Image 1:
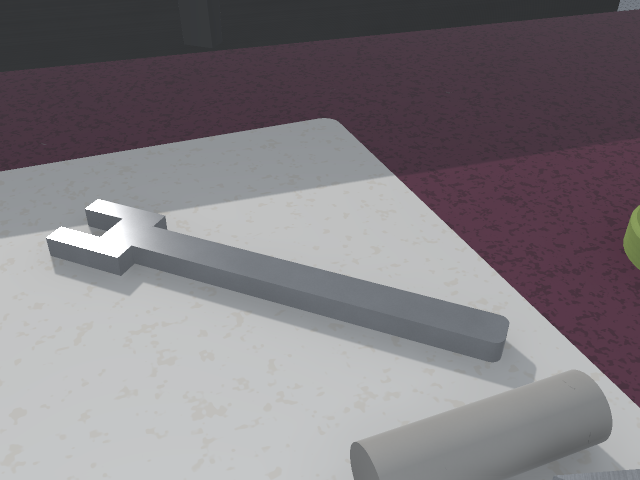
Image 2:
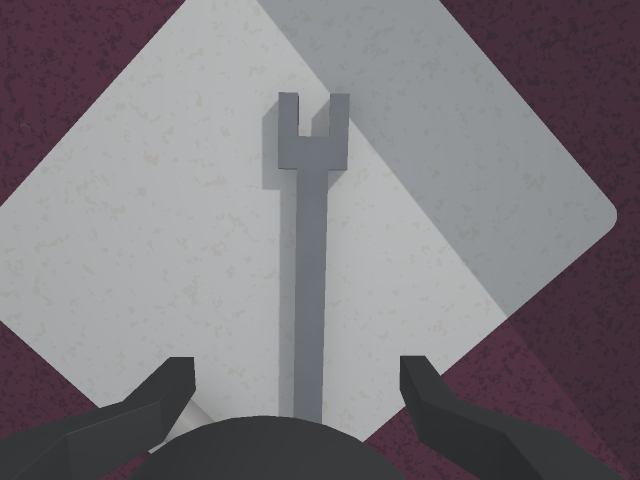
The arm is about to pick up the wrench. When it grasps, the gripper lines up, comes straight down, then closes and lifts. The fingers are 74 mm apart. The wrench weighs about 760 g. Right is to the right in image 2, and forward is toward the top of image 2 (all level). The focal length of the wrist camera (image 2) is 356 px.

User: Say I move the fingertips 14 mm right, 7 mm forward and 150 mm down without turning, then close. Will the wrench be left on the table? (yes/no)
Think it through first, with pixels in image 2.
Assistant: Open fingertips: (281, 266) and (377, 265)
Their height above the table: 7 mm
Way in: clear.
The fingers overlap it by 7 mm from their tips.
Width at the pads: 22 mm
Once gripped, the pads press on it head-on.
Weight: about 760 g
Center of mass: (310, 264), 2 mm horizontally from the middle of where it's gripped
The pads can hold that.
Answer: no
